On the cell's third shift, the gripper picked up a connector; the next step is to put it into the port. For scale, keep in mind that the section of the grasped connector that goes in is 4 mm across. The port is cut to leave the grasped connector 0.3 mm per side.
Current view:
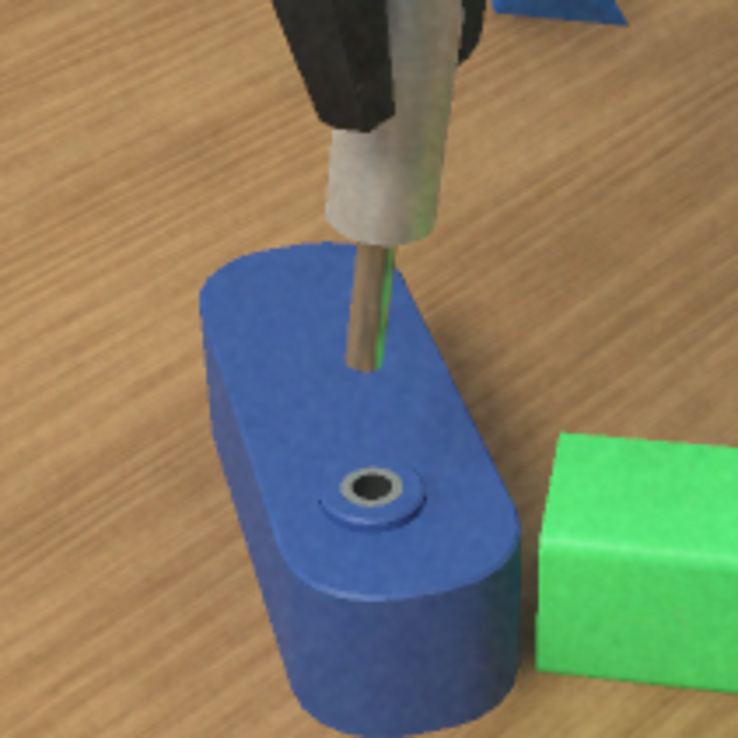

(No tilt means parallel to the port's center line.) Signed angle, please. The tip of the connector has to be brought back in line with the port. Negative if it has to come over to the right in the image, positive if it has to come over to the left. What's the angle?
-7°

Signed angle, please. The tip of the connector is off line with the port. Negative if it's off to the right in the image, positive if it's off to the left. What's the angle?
7°

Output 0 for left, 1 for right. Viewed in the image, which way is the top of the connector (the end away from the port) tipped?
1

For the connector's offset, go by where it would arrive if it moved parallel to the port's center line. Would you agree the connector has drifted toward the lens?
Yes

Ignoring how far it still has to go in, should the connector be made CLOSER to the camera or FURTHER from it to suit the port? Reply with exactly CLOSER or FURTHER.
FURTHER

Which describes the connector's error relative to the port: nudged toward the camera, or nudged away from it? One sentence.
It's nudged toward the camera.
